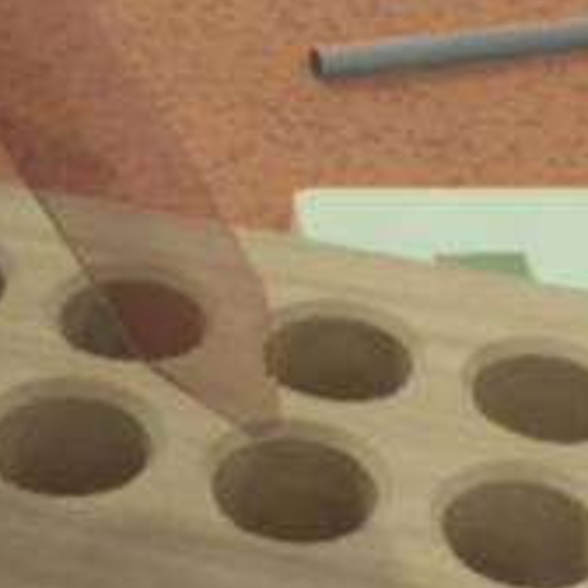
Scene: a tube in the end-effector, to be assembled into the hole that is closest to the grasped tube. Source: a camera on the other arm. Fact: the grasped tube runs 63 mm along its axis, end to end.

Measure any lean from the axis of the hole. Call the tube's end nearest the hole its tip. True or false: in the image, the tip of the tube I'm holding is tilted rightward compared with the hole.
True

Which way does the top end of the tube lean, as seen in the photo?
Left

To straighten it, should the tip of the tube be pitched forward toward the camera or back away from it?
The tip should be pitched back away from the camera.

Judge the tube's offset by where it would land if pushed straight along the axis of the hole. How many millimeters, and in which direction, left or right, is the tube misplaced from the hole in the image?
2.7 mm, left

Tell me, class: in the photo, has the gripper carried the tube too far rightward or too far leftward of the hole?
It has carried it too far leftward.

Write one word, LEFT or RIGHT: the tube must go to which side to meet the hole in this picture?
RIGHT
